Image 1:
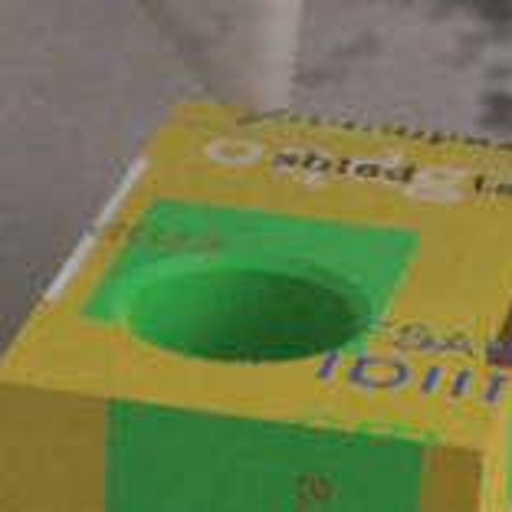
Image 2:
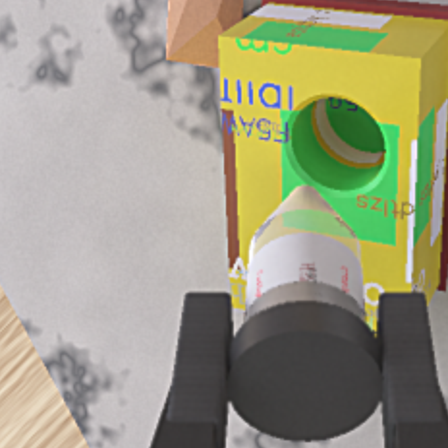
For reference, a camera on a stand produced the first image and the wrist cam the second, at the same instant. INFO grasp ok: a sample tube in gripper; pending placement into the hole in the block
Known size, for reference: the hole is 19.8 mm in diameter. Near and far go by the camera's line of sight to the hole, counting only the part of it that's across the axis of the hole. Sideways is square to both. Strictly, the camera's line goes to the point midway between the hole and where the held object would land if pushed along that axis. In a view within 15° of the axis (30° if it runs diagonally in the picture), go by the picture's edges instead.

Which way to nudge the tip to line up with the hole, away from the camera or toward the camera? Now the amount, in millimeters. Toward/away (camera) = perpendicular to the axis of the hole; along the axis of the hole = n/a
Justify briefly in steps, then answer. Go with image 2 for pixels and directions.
Image 2: tip at (305, 195), hole at (335, 147)
Image 1: tip at (261, 116), hole at (242, 305)
Let g be the gap along the axis, d the offset away from image 2's camera, and s the offset to the right in image 2
s ≈ 1.7 mm
In image 2 it looks 10.4 mm out along the axis: 0.5 g + 0.86 d - 0.01 s = 10.4
In image 1 it looks 15.6 mm out along the axis: 0.9 g + 0.28 d + 0.32 s = 15.6
Solving: g = 15.8 mm, d = 2.9 mm
Answer: 2.9 mm toward
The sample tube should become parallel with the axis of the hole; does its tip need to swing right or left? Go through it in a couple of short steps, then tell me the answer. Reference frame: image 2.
Tip at (305, 195)
30 mm back along its center line: (305, 305)
If it were straight, that would be at (237, 274)
The difference has a component of 72.0 px right
At about 6.31 px/mm, that's 72.0 / 6.31 = 11.4 mm
Its rear end leans asin(11.4 / 30) = 22° that way, so its tip points left
Answer: Right
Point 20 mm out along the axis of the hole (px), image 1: (249, 82)
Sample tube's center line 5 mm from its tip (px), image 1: (244, 58)
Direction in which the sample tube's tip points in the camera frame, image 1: [0.26, 0.91, 0.31]
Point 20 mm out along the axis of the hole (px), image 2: (298, 189)
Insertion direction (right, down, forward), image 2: [0.36, -0.40, 0.84]
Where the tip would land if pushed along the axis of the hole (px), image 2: (333, 162)
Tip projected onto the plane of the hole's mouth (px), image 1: (255, 290)
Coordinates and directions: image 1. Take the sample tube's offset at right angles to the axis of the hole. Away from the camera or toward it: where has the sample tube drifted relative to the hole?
Away from it
